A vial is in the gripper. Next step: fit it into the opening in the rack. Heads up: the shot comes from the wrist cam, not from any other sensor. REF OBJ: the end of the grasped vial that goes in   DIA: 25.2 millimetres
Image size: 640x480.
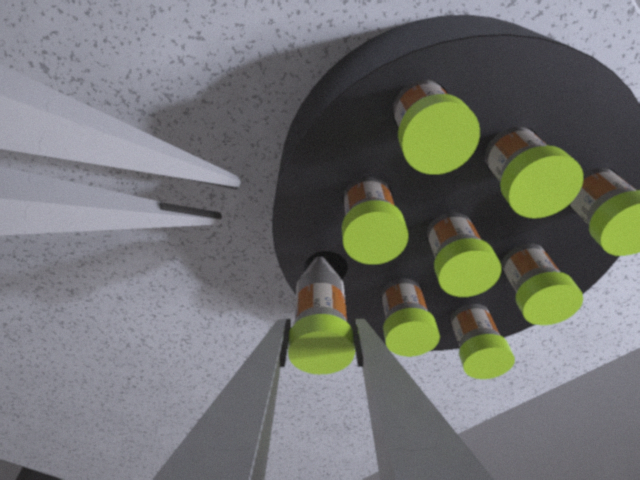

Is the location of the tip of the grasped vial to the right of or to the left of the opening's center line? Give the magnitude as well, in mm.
Left, 3.7 mm
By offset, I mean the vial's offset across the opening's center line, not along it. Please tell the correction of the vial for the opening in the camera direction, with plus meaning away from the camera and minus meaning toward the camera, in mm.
+11.3 mm
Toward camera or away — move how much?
11.3 mm away from the camera.
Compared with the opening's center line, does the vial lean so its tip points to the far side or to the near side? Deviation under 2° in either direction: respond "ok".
ok
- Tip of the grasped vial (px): [319, 261]
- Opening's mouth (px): [325, 268]
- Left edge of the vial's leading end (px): [314, 261]
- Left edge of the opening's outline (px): [303, 268]
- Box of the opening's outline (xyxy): [303, 250, 347, 284]
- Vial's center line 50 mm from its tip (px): [320, 326]
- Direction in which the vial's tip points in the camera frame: [0.00, -0.58, 0.81]
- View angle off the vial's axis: 39°
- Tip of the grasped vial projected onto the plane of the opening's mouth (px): [319, 253]
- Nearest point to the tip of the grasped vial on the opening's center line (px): [326, 275]
